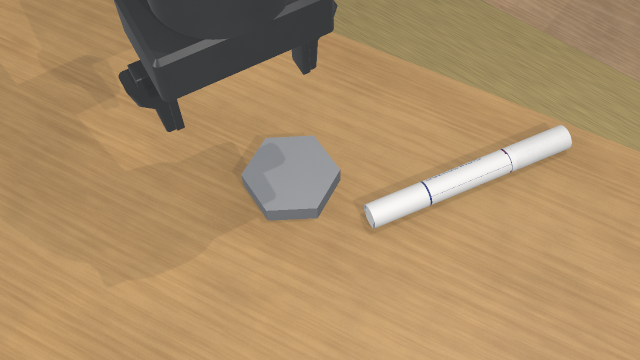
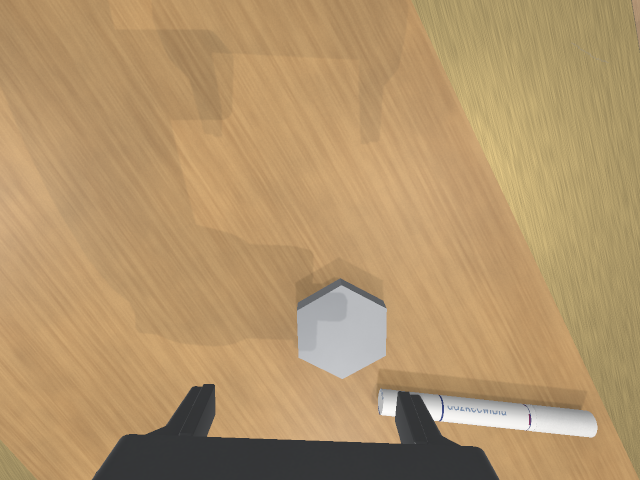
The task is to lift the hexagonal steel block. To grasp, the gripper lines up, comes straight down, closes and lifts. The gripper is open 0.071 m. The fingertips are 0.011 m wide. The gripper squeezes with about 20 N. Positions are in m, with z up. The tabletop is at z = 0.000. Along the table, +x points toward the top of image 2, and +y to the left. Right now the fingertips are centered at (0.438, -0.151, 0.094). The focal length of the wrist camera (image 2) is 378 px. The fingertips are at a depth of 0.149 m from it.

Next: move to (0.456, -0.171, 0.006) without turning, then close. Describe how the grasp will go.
It slips out as the fingers close.

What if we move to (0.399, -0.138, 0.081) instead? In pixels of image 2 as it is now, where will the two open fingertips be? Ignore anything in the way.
(199, 457) and (357, 462)

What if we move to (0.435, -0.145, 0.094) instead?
(201, 406) and (381, 412)

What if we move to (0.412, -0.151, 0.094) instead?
(219, 456) and (392, 462)

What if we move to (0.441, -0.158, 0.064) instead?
(246, 353) and (397, 358)
